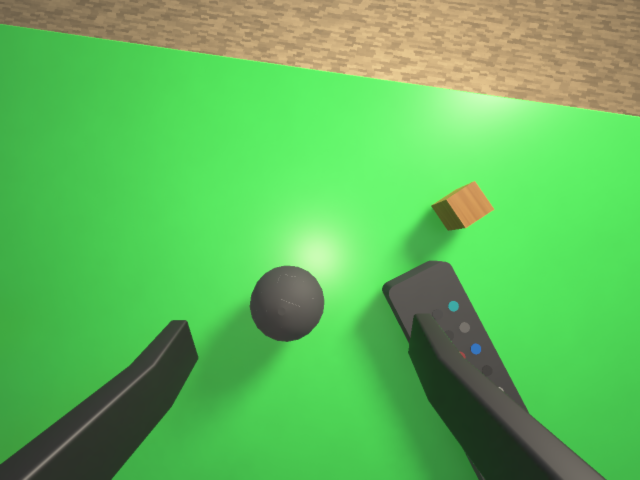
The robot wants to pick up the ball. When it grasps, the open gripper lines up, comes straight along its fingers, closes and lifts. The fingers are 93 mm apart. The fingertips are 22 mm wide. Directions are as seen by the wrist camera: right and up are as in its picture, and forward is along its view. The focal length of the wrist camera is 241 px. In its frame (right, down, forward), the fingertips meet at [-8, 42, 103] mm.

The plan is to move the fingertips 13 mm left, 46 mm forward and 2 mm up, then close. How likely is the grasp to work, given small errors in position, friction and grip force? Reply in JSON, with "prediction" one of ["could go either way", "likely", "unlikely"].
{"prediction": "could go either way"}

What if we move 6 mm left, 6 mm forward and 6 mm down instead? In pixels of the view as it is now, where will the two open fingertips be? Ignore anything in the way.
[187, 348] and [391, 343]

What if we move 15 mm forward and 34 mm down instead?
[209, 397] and [399, 393]
